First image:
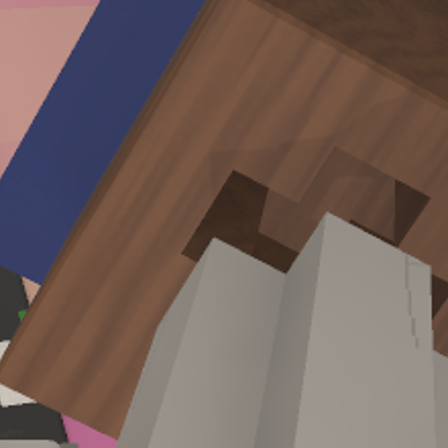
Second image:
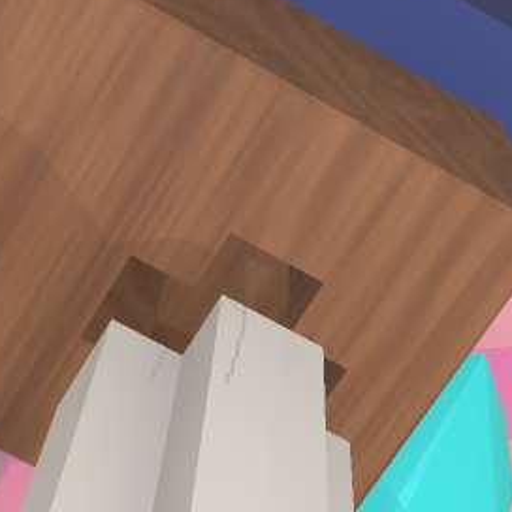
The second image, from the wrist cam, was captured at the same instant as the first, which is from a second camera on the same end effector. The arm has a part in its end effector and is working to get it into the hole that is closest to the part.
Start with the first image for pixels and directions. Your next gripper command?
It's lined up and straight, so guide it straight in.
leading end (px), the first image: (308, 344)
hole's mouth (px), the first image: (318, 270)
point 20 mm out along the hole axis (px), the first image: (295, 436)
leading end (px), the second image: (204, 424)
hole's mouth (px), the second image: (214, 353)
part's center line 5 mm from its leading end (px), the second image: (198, 466)
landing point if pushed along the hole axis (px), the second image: (214, 353)
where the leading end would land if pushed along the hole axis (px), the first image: (318, 270)
